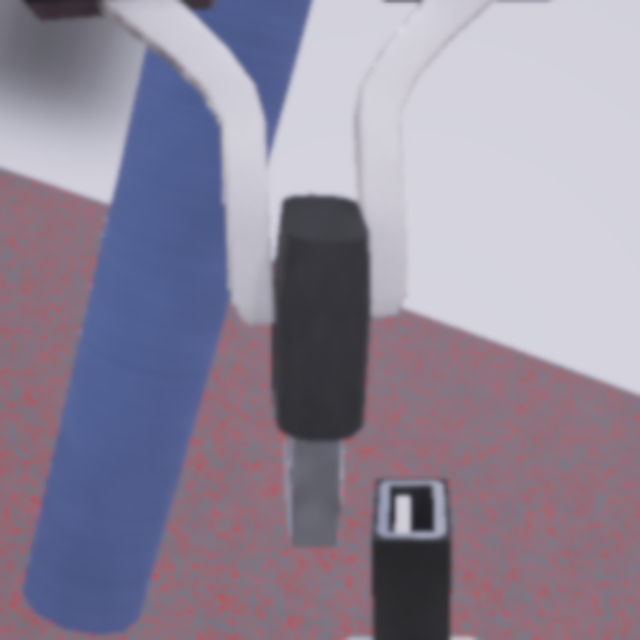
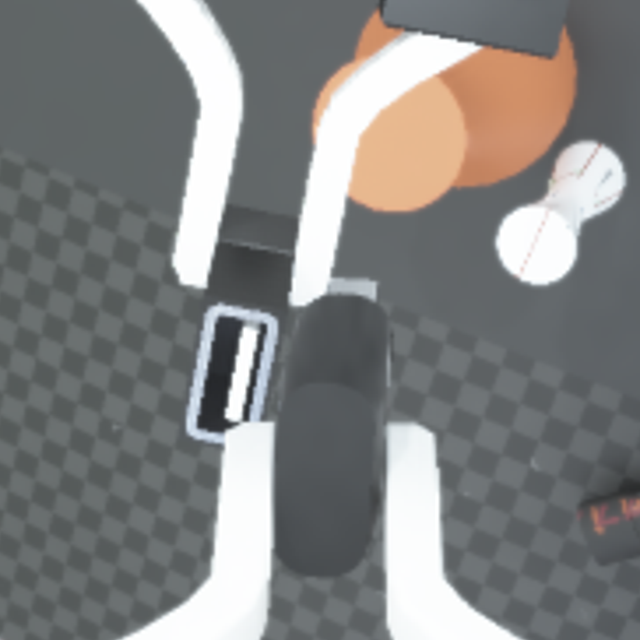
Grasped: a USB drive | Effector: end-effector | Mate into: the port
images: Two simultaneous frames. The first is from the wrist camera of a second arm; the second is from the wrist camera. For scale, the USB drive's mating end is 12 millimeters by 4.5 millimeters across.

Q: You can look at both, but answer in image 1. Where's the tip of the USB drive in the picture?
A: (310, 515)
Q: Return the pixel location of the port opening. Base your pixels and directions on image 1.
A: (411, 507)
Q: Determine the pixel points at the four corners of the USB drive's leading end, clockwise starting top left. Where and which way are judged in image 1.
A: (284, 486), (328, 486), (339, 547), (290, 547)
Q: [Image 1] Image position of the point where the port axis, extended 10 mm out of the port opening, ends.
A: (412, 415)
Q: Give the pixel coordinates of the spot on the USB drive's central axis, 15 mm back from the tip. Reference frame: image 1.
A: (316, 372)
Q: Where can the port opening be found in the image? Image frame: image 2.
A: (231, 377)
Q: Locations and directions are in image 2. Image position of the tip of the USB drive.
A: (350, 342)
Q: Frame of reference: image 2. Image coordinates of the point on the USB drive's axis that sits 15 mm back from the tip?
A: (338, 405)
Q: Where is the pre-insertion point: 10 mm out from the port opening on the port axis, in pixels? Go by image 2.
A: (221, 429)
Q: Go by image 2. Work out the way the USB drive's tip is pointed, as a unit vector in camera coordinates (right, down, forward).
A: [0.11, -0.19, 0.98]
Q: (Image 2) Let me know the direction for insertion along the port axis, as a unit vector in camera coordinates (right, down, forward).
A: [0.05, -0.28, 0.96]
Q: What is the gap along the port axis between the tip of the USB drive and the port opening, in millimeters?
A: 2.1
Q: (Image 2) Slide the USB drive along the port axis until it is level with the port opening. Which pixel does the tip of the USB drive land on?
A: (350, 331)
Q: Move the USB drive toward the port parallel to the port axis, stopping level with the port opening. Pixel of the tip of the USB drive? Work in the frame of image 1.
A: (311, 535)
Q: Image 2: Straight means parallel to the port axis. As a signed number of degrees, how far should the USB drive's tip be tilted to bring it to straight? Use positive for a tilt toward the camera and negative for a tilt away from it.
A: +5°
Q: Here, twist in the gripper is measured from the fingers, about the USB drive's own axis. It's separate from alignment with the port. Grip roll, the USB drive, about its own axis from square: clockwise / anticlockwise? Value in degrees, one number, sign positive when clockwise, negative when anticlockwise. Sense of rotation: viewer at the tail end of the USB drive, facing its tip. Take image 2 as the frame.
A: 2
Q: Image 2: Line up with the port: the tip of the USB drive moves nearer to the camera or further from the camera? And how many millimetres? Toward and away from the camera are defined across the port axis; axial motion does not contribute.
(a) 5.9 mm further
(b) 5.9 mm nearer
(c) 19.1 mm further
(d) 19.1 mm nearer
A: a
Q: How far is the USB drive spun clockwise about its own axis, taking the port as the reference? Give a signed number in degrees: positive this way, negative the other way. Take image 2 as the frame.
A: -8
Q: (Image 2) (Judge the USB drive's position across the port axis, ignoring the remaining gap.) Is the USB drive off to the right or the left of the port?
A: It's off to the right.
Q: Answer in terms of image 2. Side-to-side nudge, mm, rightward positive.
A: -10.4 mm
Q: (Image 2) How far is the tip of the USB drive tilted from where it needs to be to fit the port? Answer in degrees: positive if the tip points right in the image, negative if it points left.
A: +4°
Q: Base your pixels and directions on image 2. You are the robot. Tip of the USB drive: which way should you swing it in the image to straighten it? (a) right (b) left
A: b
